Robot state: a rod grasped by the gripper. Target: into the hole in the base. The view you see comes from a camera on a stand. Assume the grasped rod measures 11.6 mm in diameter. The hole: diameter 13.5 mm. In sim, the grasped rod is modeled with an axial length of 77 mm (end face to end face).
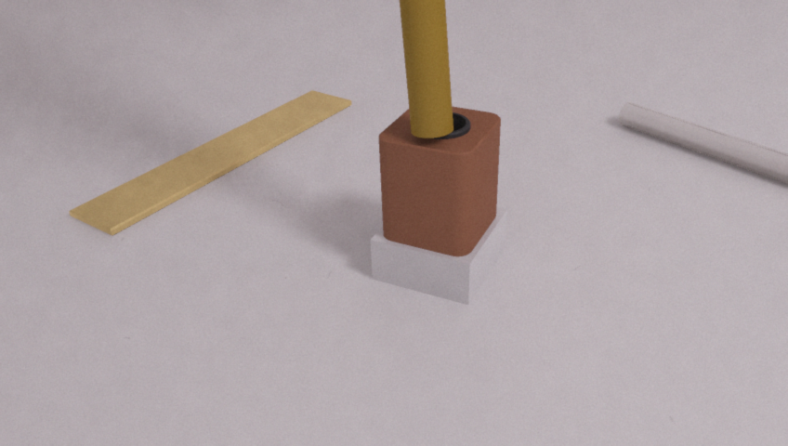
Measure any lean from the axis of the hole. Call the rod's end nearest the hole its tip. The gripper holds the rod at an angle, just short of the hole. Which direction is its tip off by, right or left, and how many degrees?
Right, 4 degrees

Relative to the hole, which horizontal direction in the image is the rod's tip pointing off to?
Right

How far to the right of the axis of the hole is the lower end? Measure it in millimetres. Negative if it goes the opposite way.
-2.8

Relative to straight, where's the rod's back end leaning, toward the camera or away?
It's leaning away from the camera.

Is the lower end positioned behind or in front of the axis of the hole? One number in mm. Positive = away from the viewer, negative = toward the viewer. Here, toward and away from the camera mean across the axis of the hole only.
-7.4

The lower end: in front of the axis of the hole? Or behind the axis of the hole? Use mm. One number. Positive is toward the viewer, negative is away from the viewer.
7.4
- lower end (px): (432, 130)
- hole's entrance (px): (442, 122)
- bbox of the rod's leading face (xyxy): [411, 123, 453, 138]
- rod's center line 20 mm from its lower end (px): (426, 58)
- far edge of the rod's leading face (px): (432, 123)
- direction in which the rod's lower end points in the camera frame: [0.10, 0.89, 0.45]
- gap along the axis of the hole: 0.9 mm
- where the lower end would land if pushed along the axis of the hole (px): (432, 133)
